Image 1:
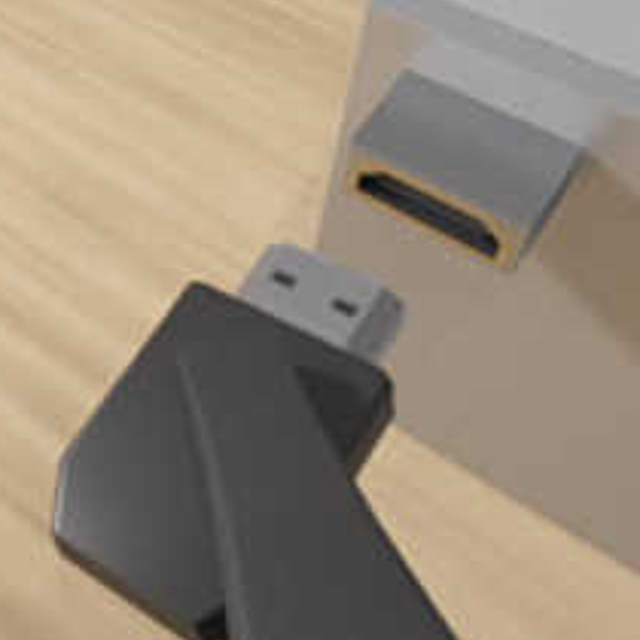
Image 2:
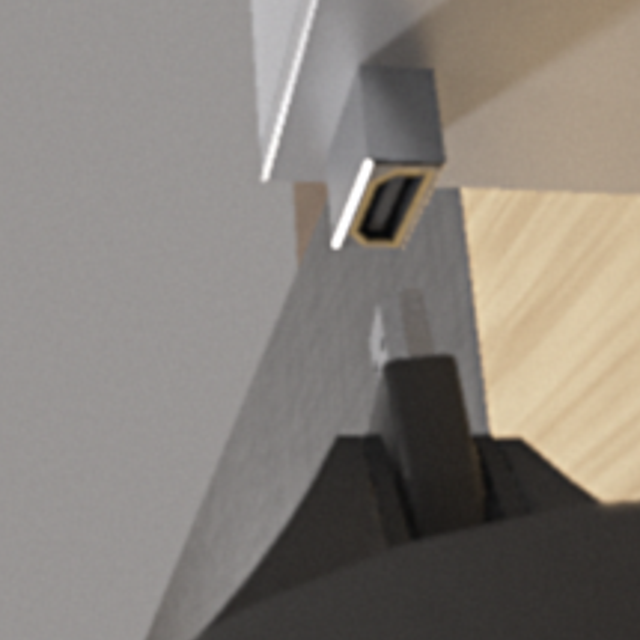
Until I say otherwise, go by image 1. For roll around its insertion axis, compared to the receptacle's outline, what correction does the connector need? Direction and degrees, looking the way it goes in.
Clockwise 8°

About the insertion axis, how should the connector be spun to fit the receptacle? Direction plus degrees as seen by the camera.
CW 8°

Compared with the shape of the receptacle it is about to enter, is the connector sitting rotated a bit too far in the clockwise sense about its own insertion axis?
No

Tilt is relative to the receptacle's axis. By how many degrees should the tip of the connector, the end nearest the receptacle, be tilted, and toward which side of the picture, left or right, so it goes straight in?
2° to the right

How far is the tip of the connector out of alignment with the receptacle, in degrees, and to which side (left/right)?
2 degrees, left

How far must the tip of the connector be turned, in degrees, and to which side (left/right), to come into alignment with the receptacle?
2 degrees, right

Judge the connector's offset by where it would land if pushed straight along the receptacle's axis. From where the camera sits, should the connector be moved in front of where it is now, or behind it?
in front

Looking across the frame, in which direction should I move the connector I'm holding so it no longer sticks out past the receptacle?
To the right.

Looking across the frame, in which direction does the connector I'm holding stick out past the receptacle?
To the left.

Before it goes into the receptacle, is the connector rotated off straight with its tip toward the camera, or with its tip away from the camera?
It's rotated with its tip toward the camera.

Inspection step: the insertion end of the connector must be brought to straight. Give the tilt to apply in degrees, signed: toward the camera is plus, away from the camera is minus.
-4°

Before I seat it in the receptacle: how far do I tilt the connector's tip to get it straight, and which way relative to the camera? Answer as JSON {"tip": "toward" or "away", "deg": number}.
{"tip": "away", "deg": 4}
